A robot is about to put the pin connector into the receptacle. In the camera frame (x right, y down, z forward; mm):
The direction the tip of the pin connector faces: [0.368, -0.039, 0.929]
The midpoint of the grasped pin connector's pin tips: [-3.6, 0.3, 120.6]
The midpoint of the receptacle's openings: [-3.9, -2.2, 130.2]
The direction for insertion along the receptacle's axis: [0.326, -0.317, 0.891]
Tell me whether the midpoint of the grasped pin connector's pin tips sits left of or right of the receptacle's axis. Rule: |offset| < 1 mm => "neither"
Right

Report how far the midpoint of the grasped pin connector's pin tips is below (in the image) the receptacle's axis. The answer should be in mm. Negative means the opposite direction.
-0.9

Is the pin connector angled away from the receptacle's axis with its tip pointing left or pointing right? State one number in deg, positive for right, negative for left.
3.3

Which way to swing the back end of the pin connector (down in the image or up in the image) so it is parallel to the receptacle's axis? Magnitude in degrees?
Down, 15.9°
